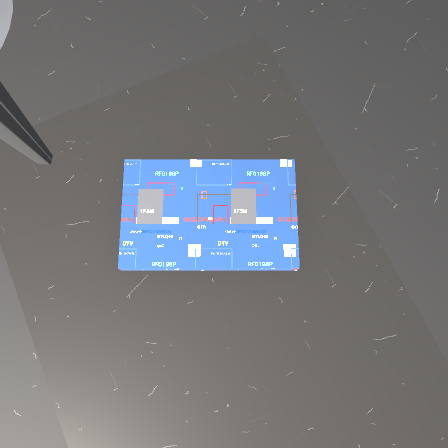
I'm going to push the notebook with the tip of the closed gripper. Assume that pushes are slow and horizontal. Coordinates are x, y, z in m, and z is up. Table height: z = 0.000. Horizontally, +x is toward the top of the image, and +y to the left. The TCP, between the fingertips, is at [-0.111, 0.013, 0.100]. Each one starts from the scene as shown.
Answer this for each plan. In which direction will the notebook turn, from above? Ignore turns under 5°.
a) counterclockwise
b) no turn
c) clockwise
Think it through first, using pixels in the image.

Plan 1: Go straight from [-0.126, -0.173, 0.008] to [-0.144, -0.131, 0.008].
Center of mass: [209, 214]
Path: [320, 223] to [269, 245]
Looking along the push, its line passes 0.043 m left of the center of mass.
Pushing on the left turns it clockwise.
Answer: c

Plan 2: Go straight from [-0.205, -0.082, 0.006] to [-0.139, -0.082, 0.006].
Center of mass: [209, 214]
Path: [207, 324] to [208, 239]
Looking along the push, its line passes 0.001 m left of the center of mass.
That leaves almost no lever to turn it.
Answer: b

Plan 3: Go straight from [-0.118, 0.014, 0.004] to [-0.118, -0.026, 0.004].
Center of mass: [209, 214]
Path: [90, 214] to [139, 214]
The line of the push goes through the center of mass.
That leaves almost no lever to turn it.
Answer: b

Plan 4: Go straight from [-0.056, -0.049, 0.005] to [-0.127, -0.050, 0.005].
Center of mass: [209, 214]
Path: [170, 144] to [168, 225]
Looking along the push, its line passes 0.033 m right of the center of mass.
Pushing on the right turns it counterclockwise.
Answer: a

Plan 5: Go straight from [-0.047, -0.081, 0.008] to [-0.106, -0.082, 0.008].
Center of mass: [209, 214]
Path: [207, 133] to [208, 199]
The line of the push goes through the center of mass.
That leaves almost no lever to turn it.
Answer: b

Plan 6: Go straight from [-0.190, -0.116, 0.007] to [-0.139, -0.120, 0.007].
Center of mass: [209, 214]
Path: [252, 304] to [255, 239]
Looking along the push, its line passes 0.038 m right of the center of mass.
Pushing on the right turns it counterclockwise.
Answer: a

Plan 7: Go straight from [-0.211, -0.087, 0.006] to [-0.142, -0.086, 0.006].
Center of mass: [209, 214]
Path: [213, 333] to [213, 243]
Looking along the push, its line passes 0.003 m right of the center of mass.
That leaves almost no lever to turn it.
Answer: b

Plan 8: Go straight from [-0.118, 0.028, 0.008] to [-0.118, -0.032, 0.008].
Center of mass: [209, 214]
Path: [71, 214] to [145, 214]
The line of the push goes through the center of mass.
That leaves almost no lever to turn it.
Answer: b
